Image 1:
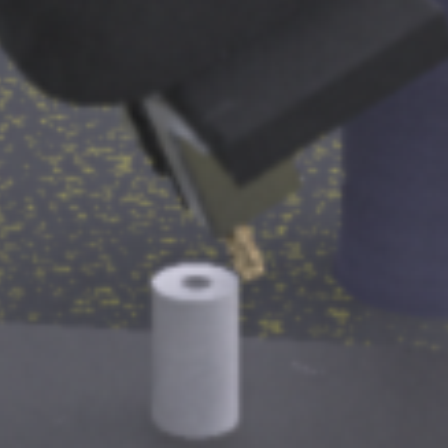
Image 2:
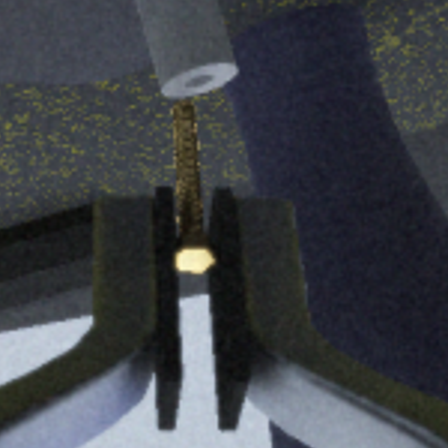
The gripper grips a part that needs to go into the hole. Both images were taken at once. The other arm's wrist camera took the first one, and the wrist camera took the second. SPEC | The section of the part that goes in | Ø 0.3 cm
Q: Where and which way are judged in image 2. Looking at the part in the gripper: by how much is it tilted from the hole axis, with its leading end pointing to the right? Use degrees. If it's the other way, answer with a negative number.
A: 8
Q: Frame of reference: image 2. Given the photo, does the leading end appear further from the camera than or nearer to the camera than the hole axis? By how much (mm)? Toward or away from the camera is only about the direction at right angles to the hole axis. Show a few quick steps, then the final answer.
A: Image 2: leading end at [183, 107], hole at [199, 81]
Image 1: leading end at [251, 270], hole at [196, 282]
Let g be the gap along the axis, d the offset away from image 2's camera, and s the offset to the right in image 2
s ≈ -2.8 mm
In image 2 it looks 2.6 mm out along the axis: 0.95 g + 0.32 d = 2.6
In image 1 it looks 6.1 mm across the axis (right is positive): 0.76 d - 0.65 s = 6.1
Solving: g = 0.8 mm, d = 5.6 mm
=> Further, 5.6 mm
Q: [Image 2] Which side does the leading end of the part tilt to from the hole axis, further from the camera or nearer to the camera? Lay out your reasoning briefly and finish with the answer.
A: If it were straight, the part would be seen about 73° from end-on
It's seen about 44° from end-on
Its tail end leans 73 - 44 = 29° nearer to the camera, so its leading end points further from the camera
=> Further
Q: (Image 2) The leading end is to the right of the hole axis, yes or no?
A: No
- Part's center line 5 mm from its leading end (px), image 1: [239, 241]
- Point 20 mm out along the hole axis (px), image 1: [196, 112]
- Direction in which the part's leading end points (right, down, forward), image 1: [0.28, 0.71, 0.65]
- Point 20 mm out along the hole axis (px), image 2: [245, 238]
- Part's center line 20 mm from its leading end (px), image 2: [191, 231]
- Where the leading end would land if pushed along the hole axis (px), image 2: [182, 101]
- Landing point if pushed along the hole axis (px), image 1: [251, 276]
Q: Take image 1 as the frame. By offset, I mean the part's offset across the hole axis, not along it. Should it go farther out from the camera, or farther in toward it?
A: Farther in toward the camera, 1.6 mm.
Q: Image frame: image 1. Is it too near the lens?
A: No
